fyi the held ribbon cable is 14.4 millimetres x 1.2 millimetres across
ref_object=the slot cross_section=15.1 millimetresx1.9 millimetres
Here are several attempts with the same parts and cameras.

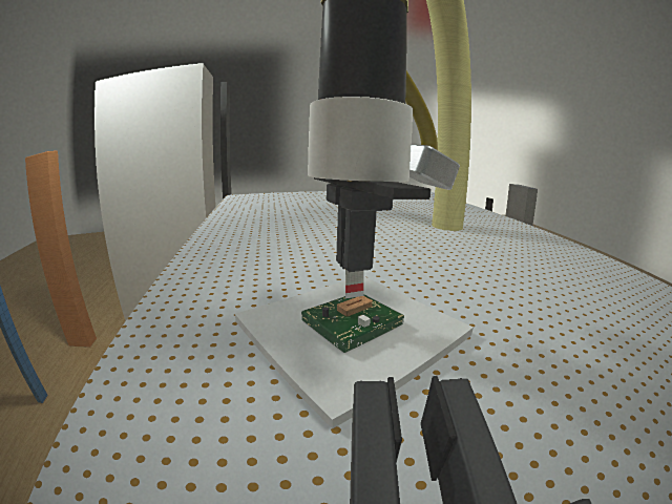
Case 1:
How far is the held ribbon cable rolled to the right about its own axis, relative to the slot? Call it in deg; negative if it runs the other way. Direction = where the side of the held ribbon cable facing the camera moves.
-16
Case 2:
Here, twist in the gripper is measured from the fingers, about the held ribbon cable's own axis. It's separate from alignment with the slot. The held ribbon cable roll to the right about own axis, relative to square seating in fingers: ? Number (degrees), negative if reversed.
0
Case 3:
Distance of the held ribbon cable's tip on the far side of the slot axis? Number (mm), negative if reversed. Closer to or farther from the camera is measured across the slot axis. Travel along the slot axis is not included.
-2.4
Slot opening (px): (354, 302)
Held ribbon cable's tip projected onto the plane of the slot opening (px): (354, 303)
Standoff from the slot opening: 5.9 mm

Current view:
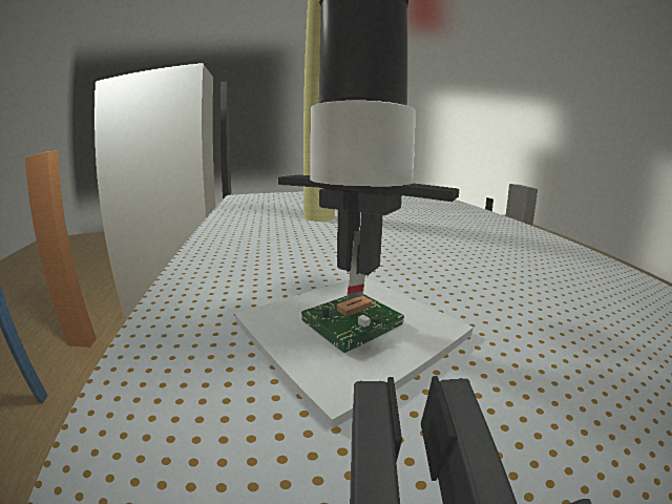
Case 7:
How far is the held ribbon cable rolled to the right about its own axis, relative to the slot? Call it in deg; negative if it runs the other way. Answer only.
-4
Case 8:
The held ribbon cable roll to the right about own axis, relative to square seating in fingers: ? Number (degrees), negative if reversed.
-25
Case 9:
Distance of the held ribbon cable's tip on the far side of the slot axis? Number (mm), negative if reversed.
0.2
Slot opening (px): (354, 302)
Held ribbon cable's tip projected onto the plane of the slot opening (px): (354, 302)
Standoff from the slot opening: 4.1 mm

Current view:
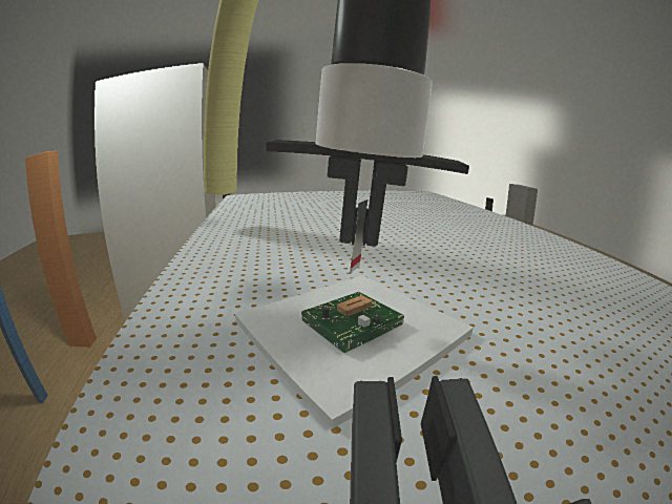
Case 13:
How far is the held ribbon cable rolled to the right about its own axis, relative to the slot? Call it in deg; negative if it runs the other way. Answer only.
24
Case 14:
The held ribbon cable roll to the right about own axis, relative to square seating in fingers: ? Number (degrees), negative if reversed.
-25
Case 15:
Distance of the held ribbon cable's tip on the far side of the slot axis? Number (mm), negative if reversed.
2.5
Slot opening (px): (354, 302)
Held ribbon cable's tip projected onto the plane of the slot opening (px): (353, 300)
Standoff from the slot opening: 26.1 mm

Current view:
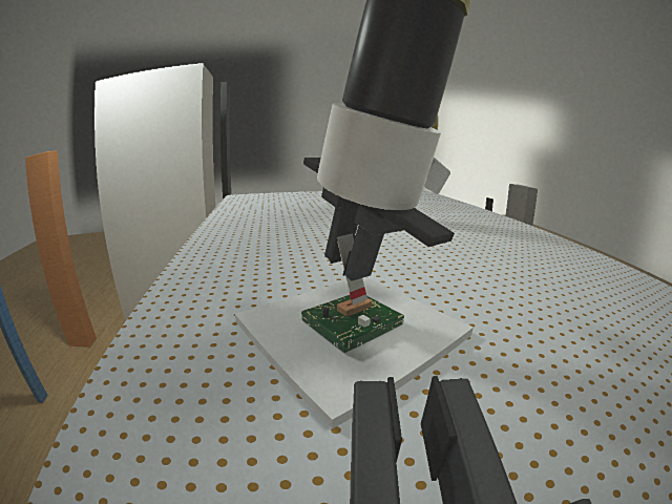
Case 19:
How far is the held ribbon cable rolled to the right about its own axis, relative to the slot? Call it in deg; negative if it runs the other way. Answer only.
0
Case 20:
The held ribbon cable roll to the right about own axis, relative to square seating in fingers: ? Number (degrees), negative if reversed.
1
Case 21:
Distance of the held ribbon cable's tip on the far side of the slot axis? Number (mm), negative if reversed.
-2.3
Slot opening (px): (354, 302)
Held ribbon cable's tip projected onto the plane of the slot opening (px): (359, 304)
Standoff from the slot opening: 1.7 mm

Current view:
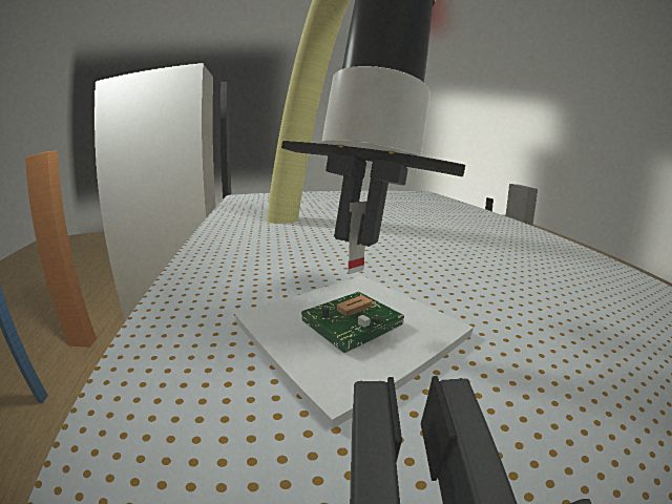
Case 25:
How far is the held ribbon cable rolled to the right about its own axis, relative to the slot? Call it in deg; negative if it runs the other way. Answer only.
0
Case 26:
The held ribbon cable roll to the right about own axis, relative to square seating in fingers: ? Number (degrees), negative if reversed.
-30
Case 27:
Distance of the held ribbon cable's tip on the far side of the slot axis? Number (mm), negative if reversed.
0.3
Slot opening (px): (354, 302)
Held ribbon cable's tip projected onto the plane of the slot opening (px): (354, 302)
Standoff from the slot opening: 24.8 mm

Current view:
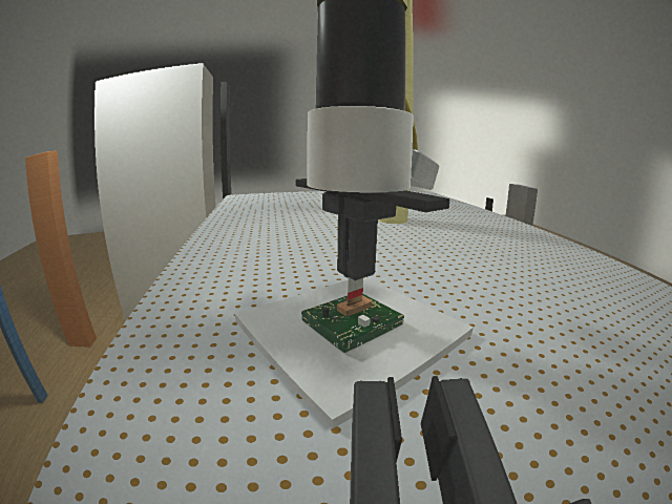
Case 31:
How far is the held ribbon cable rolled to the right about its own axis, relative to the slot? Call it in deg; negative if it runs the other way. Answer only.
0
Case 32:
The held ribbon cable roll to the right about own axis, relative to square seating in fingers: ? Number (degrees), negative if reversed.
0
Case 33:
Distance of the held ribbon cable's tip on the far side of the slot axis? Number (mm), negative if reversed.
0.0
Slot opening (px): (354, 302)
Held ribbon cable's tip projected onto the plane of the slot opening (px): (354, 302)
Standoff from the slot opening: 0.5 mm

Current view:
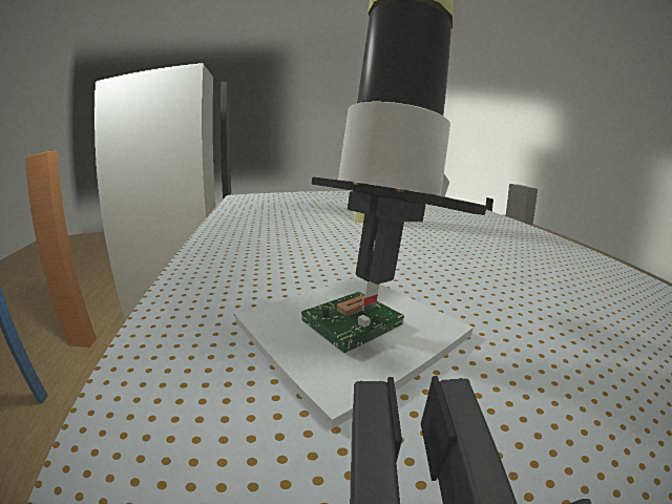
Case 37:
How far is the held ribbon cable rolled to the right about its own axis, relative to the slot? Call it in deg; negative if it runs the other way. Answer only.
8
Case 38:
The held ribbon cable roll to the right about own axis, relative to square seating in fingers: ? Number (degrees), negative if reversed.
0
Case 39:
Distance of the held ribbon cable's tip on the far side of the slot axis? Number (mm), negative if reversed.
-10.9
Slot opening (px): (354, 302)
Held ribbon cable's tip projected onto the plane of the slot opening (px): (369, 310)
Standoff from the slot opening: 1.3 mm

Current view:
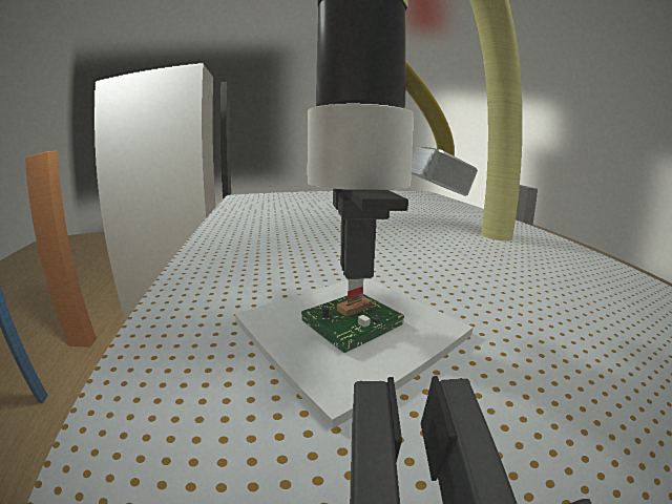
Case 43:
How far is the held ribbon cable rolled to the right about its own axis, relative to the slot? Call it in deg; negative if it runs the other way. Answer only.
0
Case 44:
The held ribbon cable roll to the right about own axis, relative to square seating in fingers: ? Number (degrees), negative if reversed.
30
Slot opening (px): (354, 302)
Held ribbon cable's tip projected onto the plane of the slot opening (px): (355, 302)
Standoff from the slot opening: 1.8 mm
